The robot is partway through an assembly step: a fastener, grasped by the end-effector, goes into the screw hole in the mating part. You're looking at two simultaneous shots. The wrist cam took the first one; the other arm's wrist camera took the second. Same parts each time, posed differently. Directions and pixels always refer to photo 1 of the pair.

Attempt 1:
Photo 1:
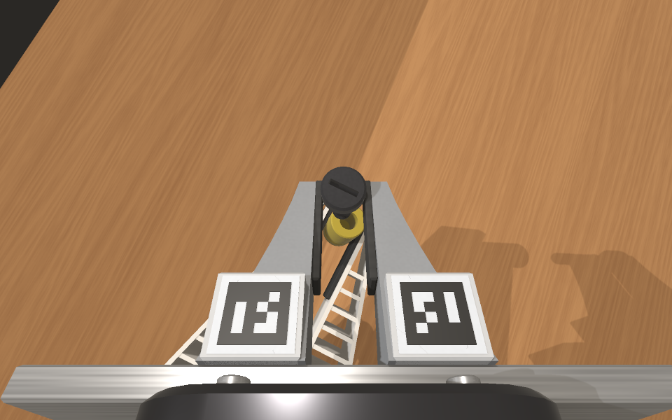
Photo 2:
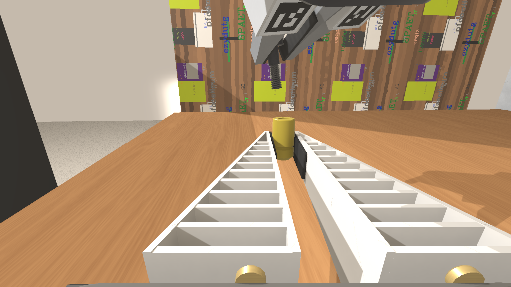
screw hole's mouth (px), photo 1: (348, 220)
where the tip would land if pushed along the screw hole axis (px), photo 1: (333, 220)
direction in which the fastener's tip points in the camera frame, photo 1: [0.00, 0.22, 0.97]
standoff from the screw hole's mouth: 16 mm

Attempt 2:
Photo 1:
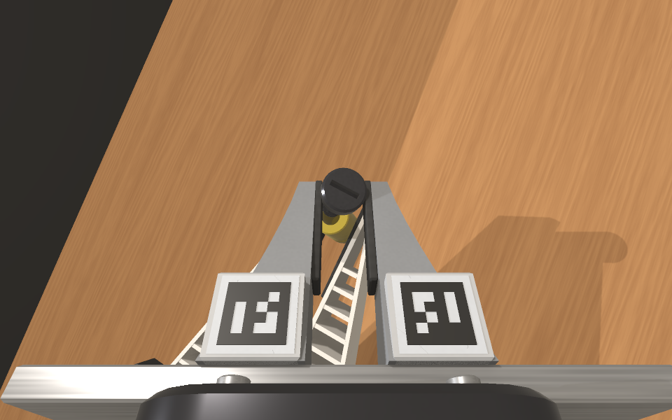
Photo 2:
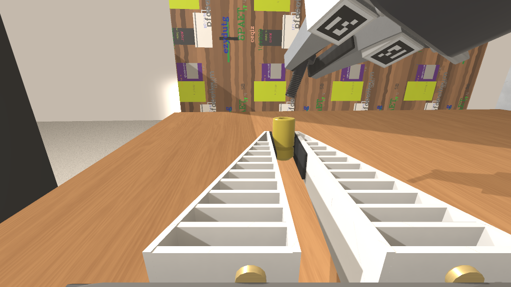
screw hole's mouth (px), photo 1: (330, 215)
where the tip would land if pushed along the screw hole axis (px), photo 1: (339, 216)
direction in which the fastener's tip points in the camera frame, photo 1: [-0.14, 0.18, 0.97]
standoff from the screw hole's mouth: 12 mm

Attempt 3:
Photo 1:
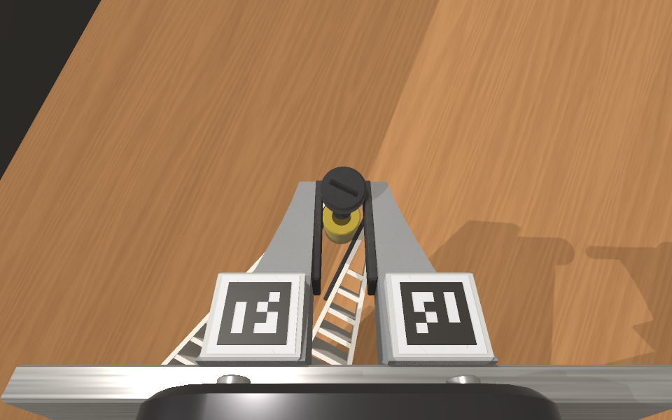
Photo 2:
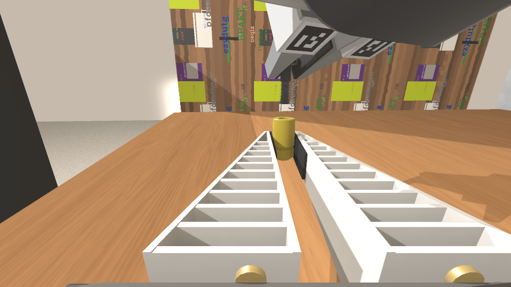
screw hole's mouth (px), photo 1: (341, 216)
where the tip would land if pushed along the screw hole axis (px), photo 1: (341, 216)
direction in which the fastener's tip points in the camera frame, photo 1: [0.00, 0.22, 0.97]
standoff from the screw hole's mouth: 8 mm

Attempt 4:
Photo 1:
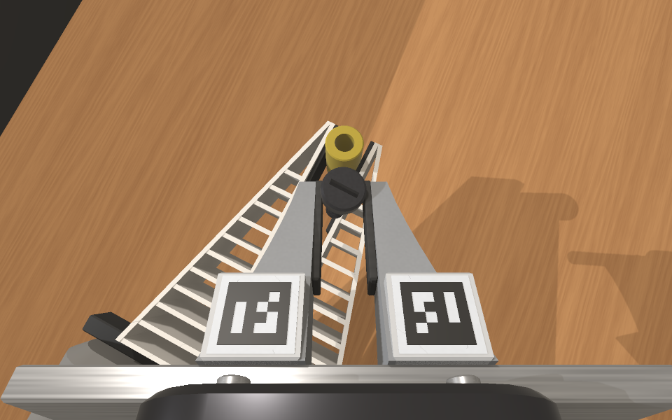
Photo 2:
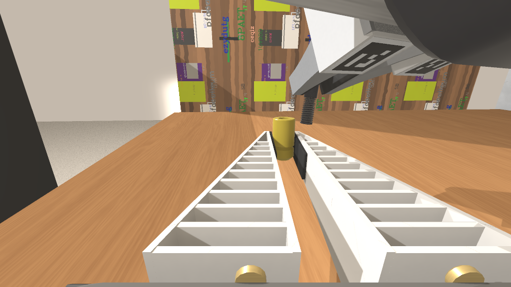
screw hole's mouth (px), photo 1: (344, 142)
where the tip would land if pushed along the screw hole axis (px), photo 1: (335, 210)
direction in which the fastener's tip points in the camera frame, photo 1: [-0.09, 0.21, 0.97]
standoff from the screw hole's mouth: 1 mm
